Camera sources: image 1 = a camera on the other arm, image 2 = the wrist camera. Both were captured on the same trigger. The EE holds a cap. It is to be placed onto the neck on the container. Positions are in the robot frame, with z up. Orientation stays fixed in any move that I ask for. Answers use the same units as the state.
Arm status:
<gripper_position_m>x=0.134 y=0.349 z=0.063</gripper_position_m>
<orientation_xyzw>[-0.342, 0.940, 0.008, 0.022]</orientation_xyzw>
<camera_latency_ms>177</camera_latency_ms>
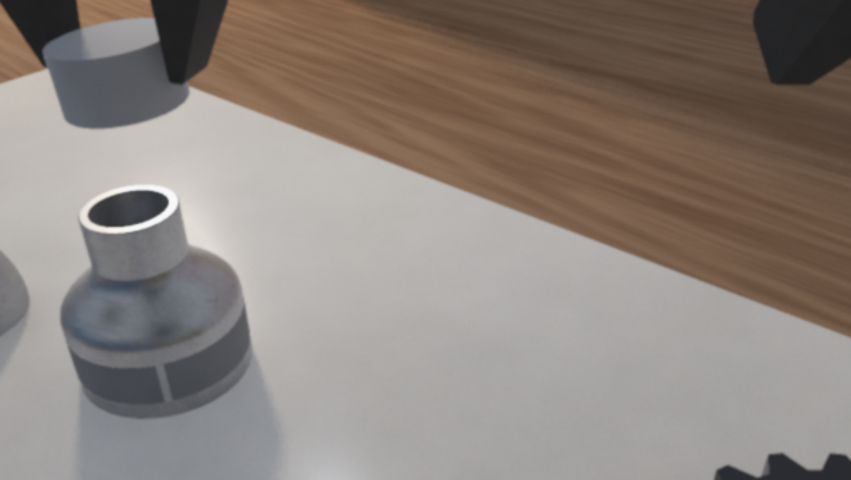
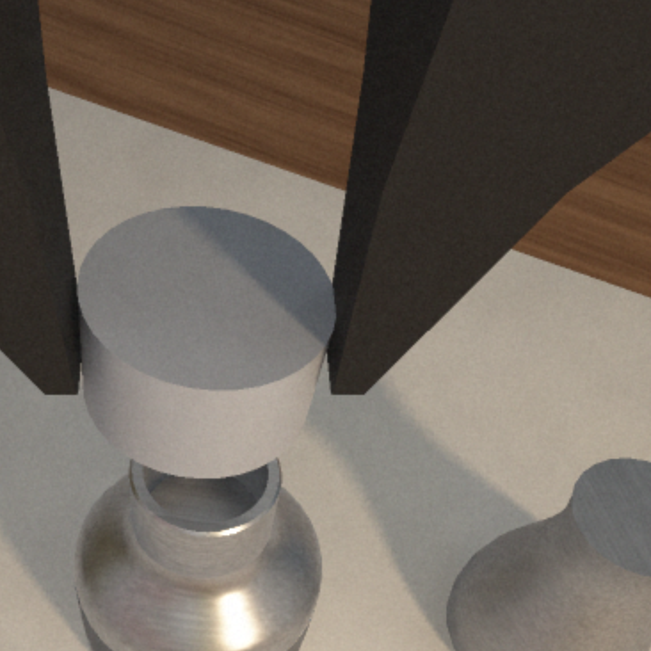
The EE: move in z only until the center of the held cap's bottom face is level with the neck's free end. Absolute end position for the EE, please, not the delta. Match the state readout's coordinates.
x=0.134 y=0.349 z=0.044
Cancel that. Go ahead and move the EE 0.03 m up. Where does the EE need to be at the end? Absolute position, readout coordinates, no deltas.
x=0.134 y=0.349 z=0.093
